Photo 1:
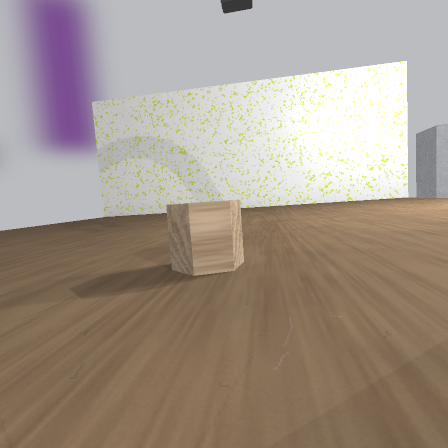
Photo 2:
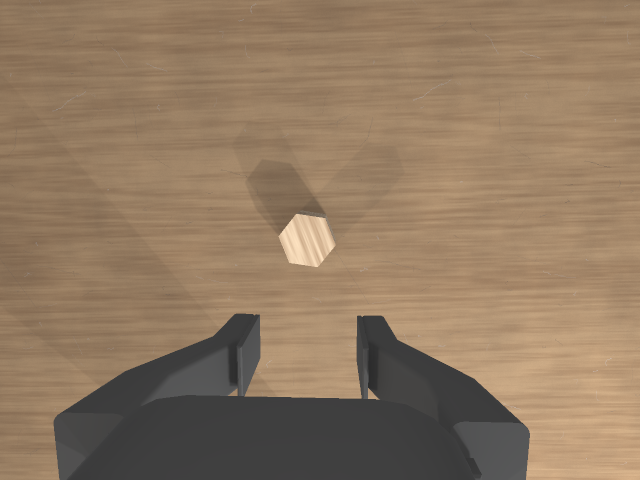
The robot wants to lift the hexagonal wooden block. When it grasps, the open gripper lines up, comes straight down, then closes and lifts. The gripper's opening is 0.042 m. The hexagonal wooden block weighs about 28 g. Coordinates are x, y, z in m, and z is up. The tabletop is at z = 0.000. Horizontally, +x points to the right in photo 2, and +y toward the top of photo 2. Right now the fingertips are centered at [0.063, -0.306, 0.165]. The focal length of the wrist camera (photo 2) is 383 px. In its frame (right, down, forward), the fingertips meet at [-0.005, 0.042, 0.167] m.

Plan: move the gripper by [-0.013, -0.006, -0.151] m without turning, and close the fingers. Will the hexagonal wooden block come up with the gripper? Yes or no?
No
